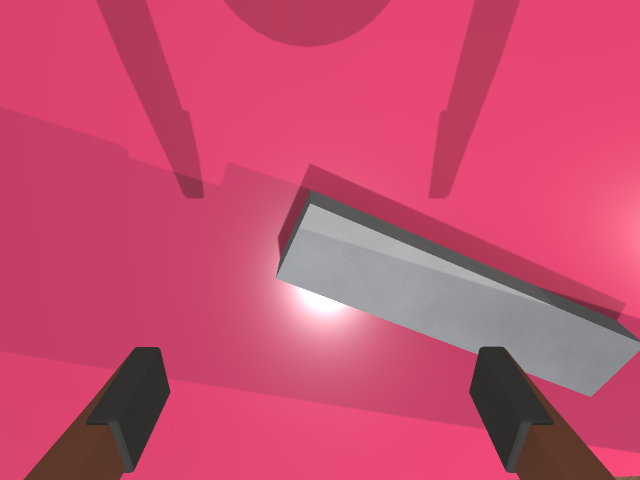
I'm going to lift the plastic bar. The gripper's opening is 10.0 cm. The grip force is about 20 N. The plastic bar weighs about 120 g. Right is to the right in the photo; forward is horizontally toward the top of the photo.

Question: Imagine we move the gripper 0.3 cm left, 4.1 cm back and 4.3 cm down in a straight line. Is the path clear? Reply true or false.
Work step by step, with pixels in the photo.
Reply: Path of the gripper's tip: (319, 370) to (312, 368)
Height above the table: 7.2 cm to 2.8 cm
Nothing is in the way.
Answer: true
